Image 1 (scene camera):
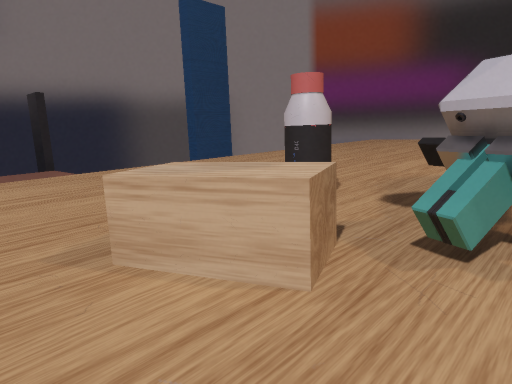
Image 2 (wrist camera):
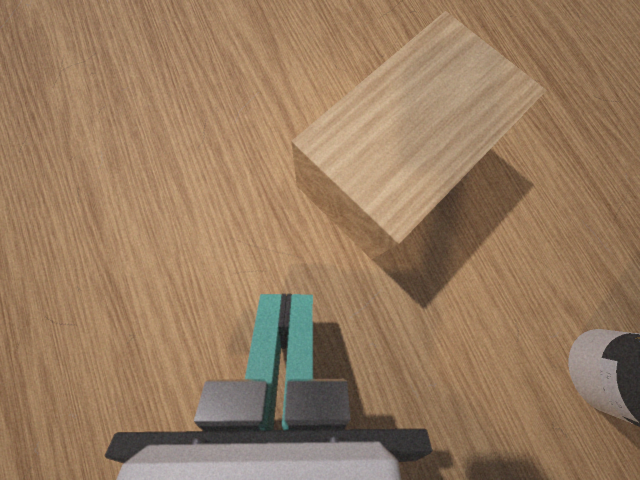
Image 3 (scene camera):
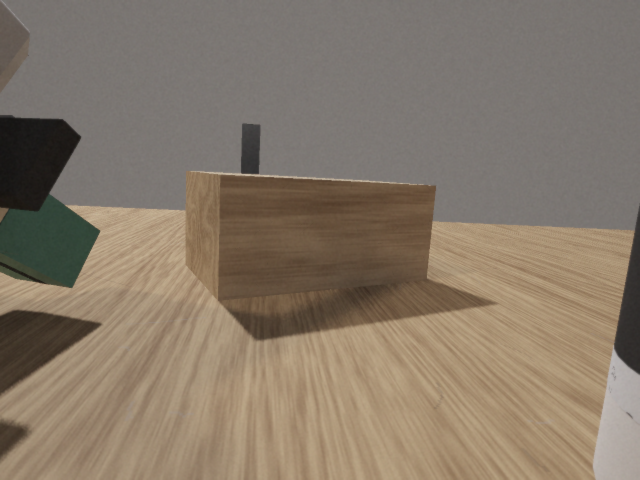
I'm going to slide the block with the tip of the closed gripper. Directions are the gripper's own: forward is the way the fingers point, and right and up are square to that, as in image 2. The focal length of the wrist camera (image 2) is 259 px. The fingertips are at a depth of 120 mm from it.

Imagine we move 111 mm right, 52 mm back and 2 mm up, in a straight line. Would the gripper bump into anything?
No.

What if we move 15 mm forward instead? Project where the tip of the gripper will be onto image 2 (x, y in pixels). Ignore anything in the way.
(289, 280)
